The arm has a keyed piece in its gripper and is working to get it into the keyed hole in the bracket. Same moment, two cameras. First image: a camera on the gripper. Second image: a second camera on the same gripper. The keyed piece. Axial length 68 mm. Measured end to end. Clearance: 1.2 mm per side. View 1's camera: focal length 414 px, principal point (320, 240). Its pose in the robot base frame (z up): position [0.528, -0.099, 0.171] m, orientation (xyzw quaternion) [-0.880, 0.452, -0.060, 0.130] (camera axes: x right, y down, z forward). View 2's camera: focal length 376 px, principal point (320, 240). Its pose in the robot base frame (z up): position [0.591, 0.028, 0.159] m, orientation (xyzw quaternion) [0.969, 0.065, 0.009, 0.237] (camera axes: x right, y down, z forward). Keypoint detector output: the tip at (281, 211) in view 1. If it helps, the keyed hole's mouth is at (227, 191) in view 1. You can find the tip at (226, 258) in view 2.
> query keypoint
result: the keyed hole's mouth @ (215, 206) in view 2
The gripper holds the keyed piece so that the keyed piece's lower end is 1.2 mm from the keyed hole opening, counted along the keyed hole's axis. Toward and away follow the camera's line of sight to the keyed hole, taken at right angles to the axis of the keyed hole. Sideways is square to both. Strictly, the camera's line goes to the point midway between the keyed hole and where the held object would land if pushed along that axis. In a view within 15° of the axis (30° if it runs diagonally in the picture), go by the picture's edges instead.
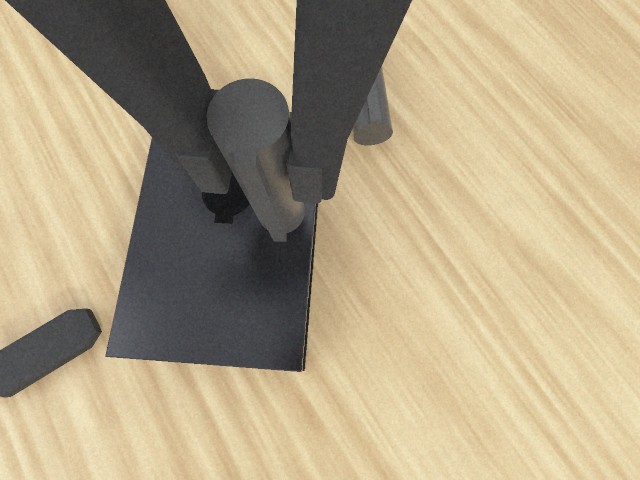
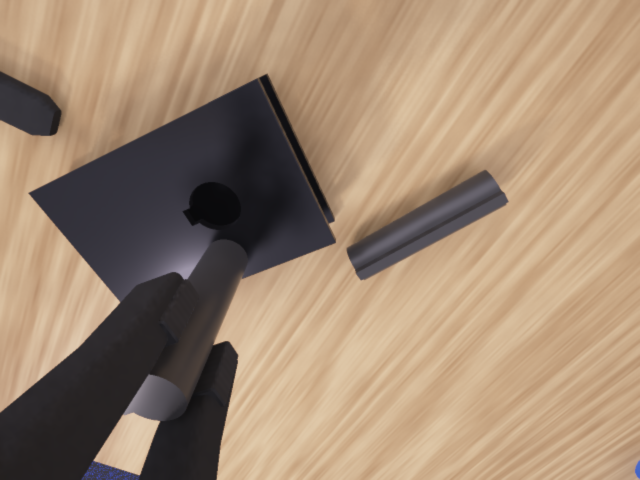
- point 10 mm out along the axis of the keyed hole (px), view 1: (221, 180)
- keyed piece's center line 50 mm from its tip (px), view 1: (260, 151)
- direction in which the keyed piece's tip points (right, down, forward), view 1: [0.01, 0.23, 0.97]
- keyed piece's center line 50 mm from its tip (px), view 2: (179, 347)
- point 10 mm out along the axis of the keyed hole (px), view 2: (207, 217)
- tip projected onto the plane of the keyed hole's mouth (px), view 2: (227, 256)
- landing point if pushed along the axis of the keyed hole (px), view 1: (281, 212)
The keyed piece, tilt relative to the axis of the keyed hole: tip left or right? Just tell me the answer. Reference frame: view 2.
right
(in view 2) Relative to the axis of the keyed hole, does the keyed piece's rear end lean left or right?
left
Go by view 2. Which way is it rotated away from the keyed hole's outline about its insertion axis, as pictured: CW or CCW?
CCW
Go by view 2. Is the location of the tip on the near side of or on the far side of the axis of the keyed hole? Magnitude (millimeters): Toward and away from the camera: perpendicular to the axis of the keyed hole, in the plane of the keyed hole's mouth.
far side, 18 mm
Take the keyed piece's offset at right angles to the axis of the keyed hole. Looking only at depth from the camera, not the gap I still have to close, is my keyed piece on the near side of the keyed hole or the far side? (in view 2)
It's on the far side.
